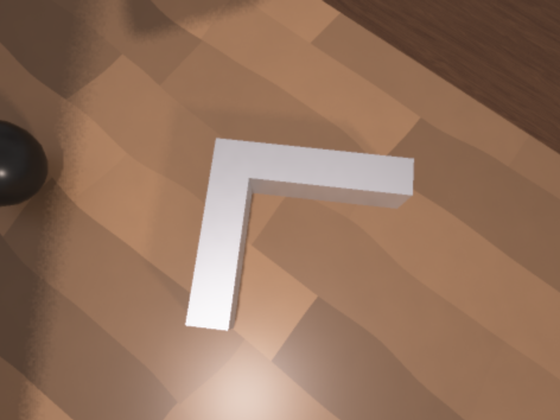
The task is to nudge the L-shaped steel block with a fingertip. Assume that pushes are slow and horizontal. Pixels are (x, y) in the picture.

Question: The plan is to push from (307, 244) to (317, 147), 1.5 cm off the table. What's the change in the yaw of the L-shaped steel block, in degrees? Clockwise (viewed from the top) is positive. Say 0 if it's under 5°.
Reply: -26

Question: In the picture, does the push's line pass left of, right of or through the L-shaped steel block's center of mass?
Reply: Right of it

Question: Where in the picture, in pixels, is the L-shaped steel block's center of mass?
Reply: (274, 206)

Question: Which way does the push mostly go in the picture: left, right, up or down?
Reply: up
